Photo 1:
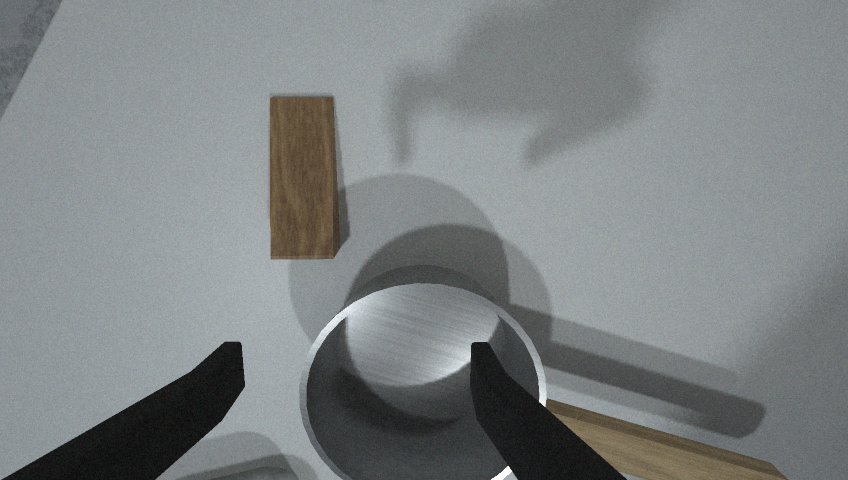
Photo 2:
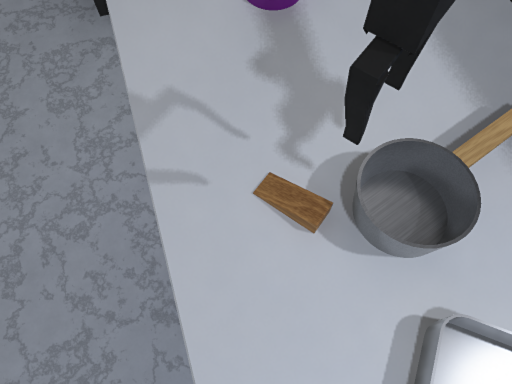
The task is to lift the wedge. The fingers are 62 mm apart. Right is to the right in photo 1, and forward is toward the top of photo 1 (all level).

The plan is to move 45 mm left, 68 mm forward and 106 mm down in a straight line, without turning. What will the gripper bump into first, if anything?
Nothing
